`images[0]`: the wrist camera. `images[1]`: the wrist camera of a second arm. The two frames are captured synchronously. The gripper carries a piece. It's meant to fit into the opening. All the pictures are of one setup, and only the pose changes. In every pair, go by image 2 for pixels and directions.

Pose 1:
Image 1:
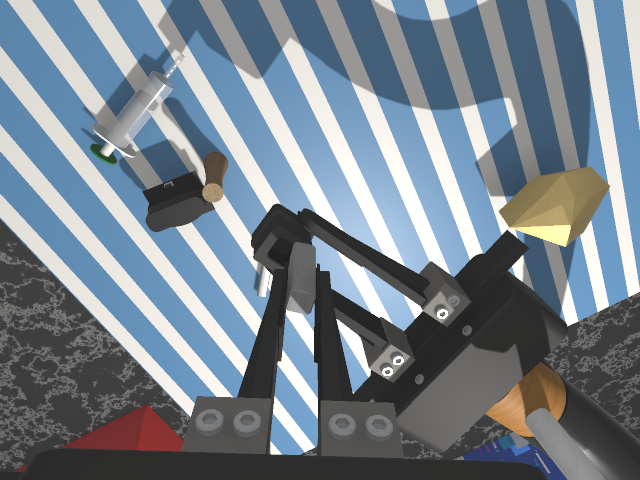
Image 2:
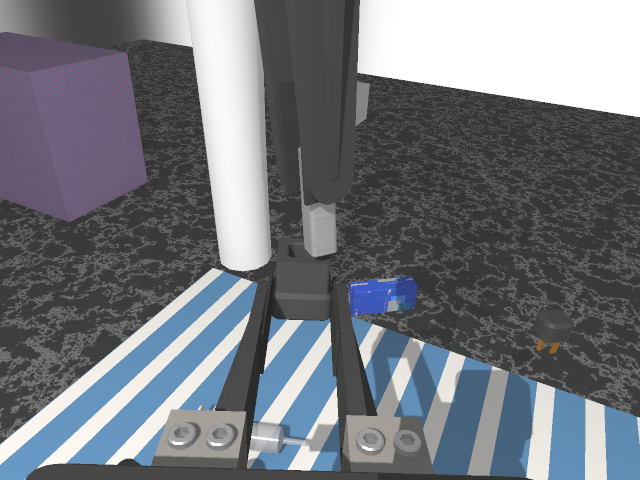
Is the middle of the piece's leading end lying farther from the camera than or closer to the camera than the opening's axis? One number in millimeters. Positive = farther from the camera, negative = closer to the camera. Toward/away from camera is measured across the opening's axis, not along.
-5.7
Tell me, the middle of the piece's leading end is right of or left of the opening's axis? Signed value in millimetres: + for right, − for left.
5.9
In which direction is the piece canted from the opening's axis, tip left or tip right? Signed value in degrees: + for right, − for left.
6
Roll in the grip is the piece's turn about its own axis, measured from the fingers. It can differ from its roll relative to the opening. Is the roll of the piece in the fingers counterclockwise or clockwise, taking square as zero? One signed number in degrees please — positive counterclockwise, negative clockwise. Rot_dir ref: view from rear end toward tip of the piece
-12
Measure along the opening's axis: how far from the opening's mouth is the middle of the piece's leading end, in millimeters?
3.3 mm

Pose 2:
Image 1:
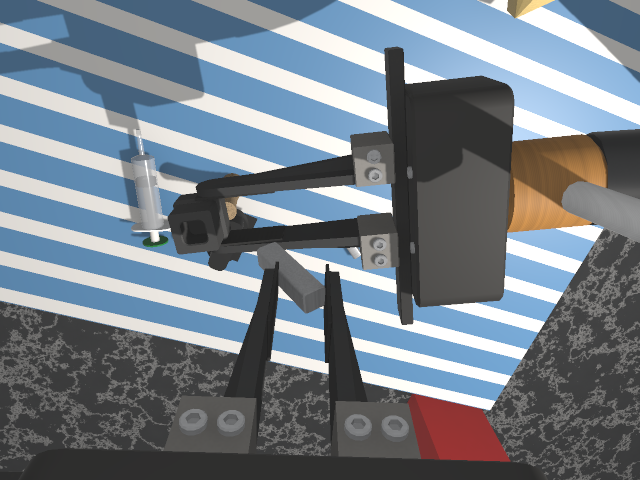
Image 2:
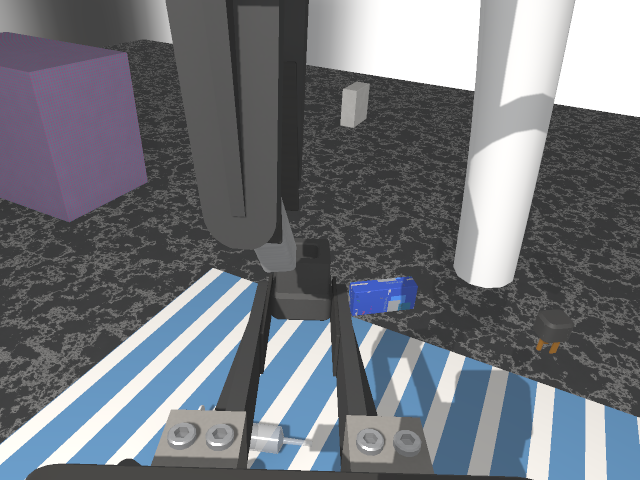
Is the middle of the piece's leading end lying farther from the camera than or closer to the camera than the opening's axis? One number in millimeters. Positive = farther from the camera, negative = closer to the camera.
-32.6
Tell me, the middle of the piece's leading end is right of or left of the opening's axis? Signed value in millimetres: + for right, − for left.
-7.5
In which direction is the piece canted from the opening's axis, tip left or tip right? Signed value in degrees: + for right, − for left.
10
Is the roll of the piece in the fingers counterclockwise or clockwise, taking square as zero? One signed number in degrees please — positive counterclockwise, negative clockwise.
8
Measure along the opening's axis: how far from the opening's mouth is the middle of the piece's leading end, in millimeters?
14.7 mm

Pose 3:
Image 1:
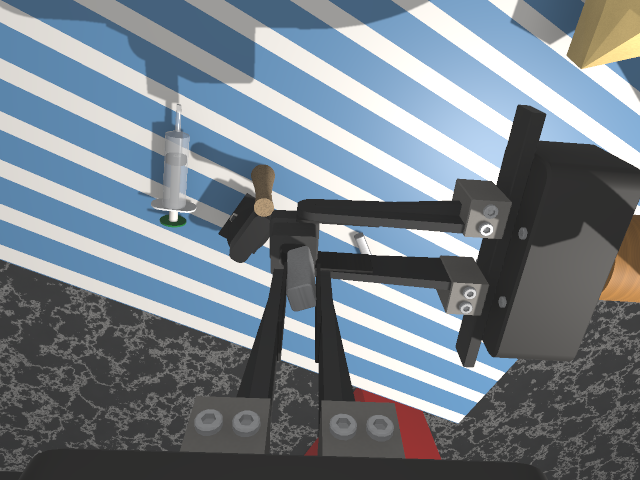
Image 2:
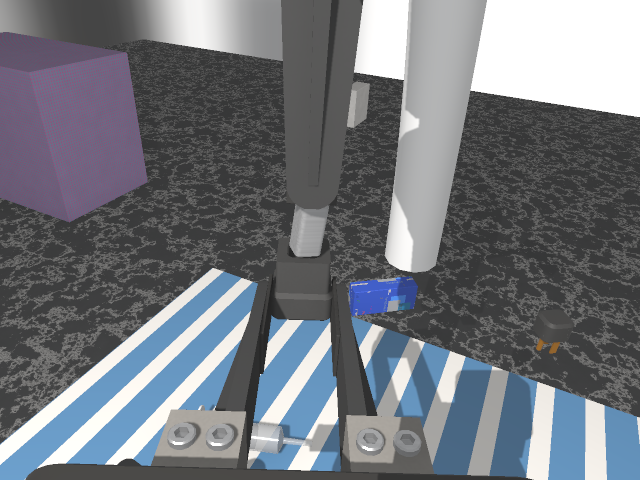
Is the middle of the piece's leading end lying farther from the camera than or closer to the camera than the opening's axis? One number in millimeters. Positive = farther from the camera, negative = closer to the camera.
-3.1
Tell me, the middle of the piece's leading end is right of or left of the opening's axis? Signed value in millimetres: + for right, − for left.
0.2
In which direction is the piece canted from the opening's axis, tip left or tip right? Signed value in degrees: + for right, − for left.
-6
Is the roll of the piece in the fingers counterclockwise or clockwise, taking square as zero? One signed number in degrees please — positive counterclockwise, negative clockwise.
19
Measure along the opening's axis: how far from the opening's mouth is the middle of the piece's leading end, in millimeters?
1.4 mm
